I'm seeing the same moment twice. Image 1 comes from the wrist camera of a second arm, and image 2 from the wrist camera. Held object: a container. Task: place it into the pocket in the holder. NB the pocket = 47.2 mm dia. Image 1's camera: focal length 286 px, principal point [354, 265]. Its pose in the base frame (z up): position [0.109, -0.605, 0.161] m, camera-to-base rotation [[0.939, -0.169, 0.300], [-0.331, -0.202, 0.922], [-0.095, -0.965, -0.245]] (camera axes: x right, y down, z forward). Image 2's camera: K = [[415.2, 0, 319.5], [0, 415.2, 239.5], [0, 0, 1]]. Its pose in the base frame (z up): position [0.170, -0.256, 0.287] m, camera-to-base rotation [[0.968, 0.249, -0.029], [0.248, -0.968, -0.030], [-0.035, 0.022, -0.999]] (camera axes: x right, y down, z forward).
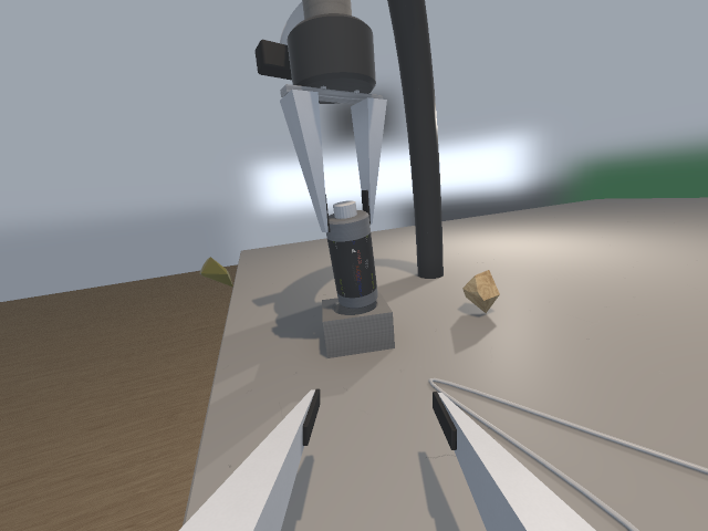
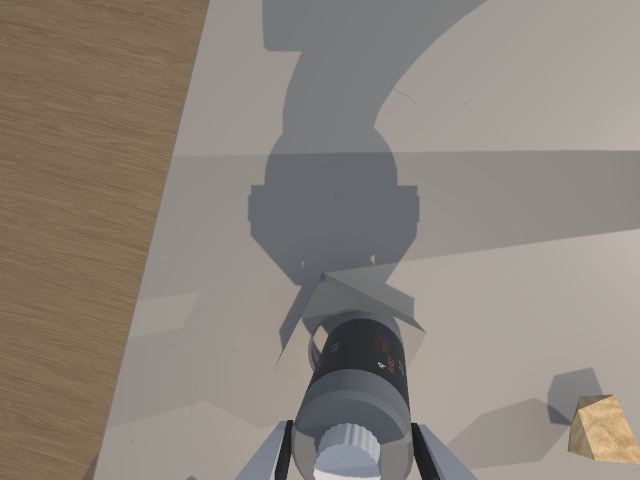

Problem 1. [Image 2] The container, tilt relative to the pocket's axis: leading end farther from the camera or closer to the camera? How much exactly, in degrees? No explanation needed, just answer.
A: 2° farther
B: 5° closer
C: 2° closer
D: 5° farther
B
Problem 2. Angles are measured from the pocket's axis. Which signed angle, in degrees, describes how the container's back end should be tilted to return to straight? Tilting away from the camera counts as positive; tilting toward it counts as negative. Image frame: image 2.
-5°
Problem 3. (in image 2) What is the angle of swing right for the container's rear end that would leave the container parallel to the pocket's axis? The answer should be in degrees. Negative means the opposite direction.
8
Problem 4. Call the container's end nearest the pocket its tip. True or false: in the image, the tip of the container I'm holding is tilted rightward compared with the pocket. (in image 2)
True
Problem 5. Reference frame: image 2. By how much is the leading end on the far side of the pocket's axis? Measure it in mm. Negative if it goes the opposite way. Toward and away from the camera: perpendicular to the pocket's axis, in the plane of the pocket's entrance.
-2.4
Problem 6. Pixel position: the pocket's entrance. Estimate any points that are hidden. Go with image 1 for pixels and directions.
[354, 305]
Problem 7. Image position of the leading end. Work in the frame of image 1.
[358, 298]
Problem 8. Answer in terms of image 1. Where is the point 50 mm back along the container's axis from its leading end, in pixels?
[352, 257]
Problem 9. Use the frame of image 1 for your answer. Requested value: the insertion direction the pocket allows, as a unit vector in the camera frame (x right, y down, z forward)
[0.09, 0.96, 0.25]
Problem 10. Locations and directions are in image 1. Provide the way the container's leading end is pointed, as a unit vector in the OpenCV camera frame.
[0.13, 0.91, 0.40]
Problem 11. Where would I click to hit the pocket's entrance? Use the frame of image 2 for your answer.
[350, 351]
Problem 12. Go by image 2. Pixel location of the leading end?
[364, 347]
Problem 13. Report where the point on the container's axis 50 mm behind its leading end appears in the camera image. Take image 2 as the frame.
[358, 389]
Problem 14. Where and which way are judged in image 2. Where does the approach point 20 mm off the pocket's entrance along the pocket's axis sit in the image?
[351, 362]
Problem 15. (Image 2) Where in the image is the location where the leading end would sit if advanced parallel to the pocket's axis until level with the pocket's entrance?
[364, 345]
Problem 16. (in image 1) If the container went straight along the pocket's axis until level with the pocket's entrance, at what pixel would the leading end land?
[358, 302]
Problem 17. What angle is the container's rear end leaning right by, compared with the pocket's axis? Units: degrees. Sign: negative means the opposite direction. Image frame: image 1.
-3
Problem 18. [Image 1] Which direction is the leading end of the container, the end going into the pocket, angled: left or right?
right
